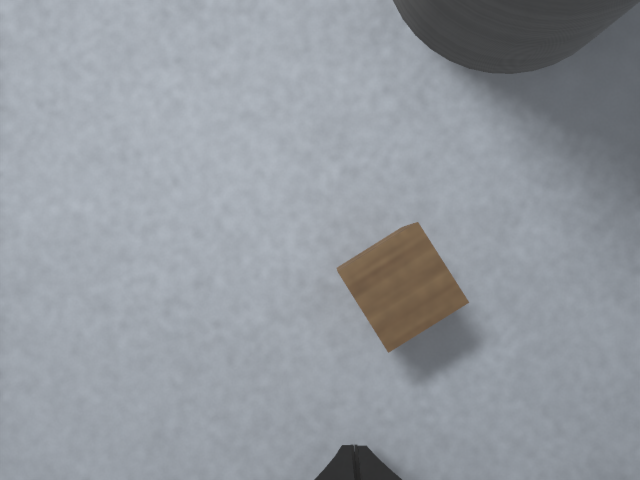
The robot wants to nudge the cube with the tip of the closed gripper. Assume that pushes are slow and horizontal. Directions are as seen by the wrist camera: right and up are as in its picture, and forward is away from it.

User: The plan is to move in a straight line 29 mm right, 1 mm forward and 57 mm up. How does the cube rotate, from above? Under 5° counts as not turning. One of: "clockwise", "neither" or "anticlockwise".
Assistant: anticlockwise
